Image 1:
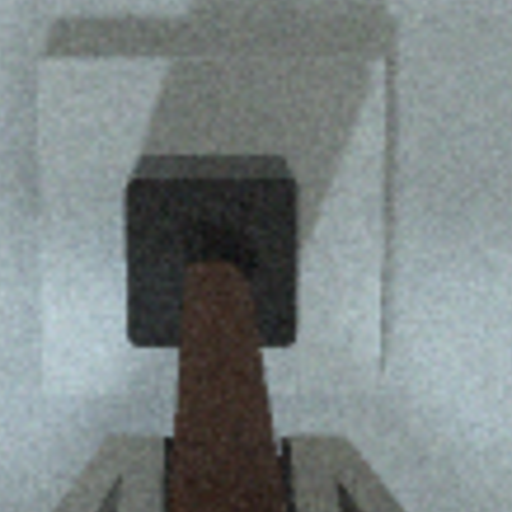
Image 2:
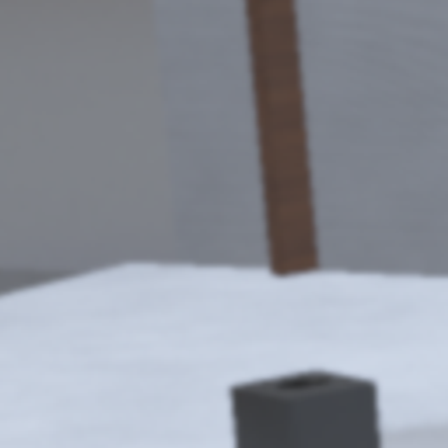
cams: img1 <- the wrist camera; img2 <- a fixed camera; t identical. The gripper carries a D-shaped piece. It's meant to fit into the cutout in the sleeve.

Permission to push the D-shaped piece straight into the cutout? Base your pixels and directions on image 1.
Yes. It's lined up and straight, so guide it straight in.
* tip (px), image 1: (210, 301)
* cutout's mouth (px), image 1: (211, 263)
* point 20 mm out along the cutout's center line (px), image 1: (212, 299)
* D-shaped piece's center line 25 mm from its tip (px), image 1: (211, 360)
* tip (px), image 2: (295, 273)
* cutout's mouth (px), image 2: (302, 383)
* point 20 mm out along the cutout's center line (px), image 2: (293, 274)
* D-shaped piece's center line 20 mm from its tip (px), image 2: (284, 162)
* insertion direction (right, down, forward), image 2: [0.03, 0.96, 0.28]
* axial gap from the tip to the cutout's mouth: 20.2 mm
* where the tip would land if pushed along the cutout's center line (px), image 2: (304, 383)
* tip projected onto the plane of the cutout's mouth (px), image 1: (209, 265)
